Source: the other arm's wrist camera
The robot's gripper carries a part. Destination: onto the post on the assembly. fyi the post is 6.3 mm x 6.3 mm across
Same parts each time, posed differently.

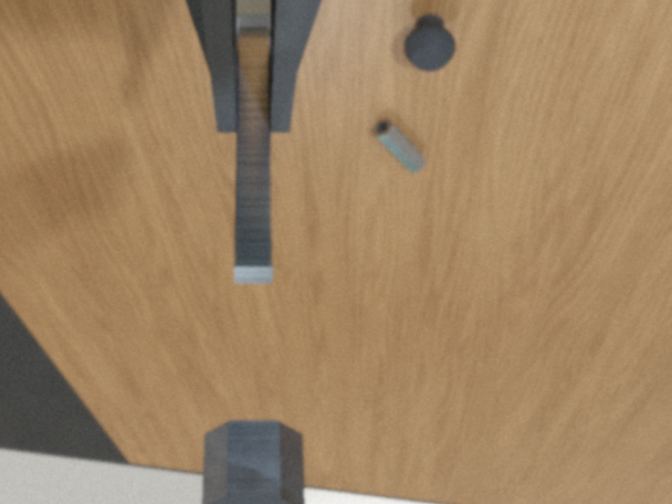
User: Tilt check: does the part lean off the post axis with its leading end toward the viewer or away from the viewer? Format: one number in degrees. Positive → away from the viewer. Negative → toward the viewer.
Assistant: 0.0

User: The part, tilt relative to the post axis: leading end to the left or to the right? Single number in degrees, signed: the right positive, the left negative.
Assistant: 0.0

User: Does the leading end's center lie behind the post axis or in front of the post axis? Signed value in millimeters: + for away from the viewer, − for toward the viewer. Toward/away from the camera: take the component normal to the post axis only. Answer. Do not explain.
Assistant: 0

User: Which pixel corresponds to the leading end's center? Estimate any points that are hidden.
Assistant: [253, 432]

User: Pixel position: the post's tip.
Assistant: [253, 275]

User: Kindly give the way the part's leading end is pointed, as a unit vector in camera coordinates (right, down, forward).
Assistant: [0.00, -0.79, 0.61]

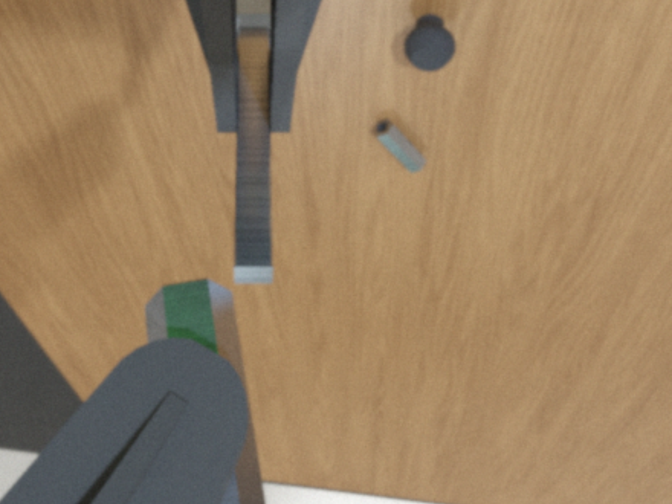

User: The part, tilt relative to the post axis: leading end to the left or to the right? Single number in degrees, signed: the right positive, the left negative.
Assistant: -9.5

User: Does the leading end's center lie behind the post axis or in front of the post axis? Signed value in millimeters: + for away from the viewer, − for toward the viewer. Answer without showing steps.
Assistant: 1

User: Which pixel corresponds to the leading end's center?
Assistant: [188, 297]

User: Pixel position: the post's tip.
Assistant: [253, 275]

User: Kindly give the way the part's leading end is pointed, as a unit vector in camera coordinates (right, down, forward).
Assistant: [-0.16, -0.78, 0.60]

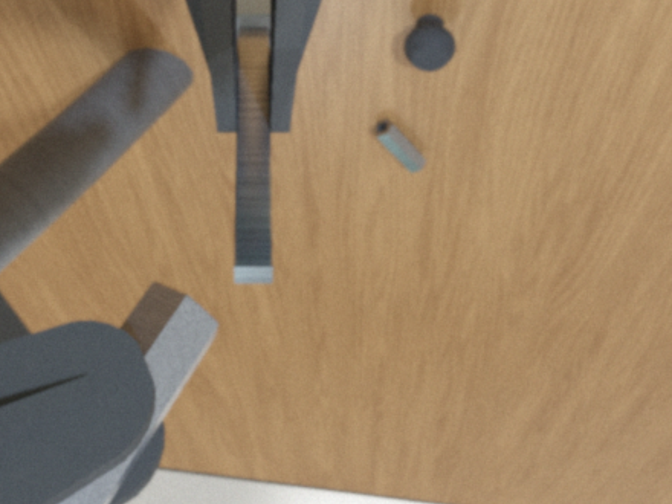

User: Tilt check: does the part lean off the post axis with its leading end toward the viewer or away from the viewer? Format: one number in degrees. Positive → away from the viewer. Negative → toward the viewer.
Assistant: -3.4

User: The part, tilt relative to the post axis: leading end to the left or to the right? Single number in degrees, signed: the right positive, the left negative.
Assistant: 30.8

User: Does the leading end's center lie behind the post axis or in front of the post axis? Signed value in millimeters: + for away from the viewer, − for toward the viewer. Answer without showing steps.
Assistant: 1

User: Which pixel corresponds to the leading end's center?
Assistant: [185, 308]

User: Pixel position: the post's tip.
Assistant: [253, 275]

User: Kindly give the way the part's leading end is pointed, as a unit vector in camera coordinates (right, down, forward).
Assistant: [0.51, -0.69, 0.50]

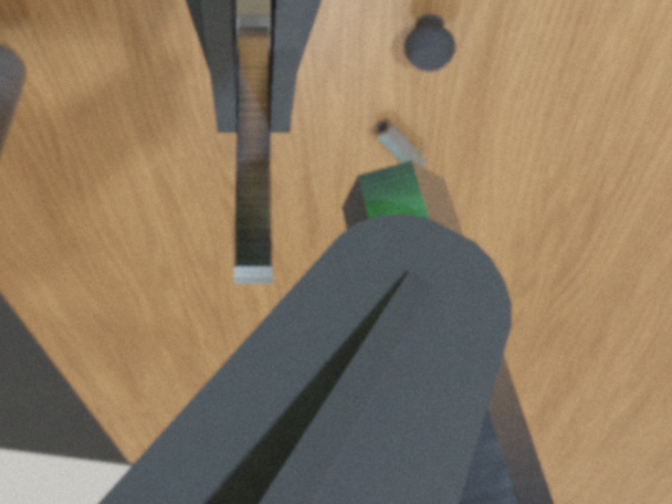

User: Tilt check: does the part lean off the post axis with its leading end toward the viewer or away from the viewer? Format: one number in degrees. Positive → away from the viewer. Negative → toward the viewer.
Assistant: 3.4

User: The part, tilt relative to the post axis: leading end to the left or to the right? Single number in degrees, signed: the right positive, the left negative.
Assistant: -6.8

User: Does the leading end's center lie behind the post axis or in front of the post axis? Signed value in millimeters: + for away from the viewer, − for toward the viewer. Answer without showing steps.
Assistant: -27

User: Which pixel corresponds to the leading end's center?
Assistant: [392, 191]

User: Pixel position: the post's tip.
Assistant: [253, 275]

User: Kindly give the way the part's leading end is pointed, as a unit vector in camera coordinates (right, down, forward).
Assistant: [-0.11, -0.74, 0.66]

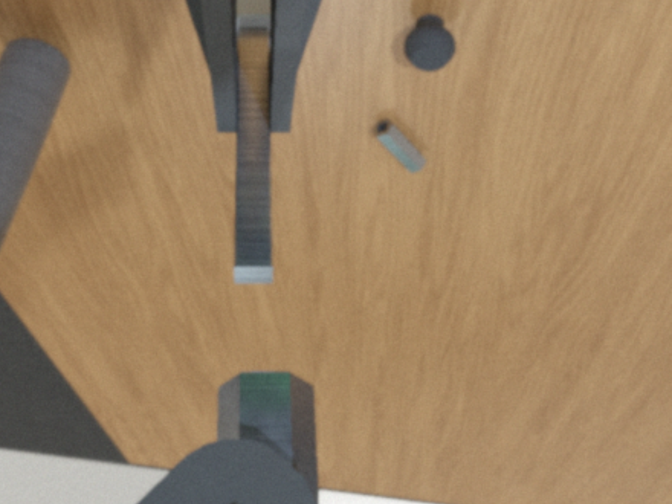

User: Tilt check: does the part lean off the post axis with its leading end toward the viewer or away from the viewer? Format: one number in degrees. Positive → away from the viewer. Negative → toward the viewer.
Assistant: 0.0

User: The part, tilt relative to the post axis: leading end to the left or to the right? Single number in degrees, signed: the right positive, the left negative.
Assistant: 0.0

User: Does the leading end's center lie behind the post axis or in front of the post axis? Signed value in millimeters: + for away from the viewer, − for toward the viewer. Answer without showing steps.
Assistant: -1

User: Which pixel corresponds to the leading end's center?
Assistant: [265, 384]

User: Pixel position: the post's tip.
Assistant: [253, 275]

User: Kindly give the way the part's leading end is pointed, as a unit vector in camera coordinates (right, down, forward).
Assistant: [0.00, -0.79, 0.61]
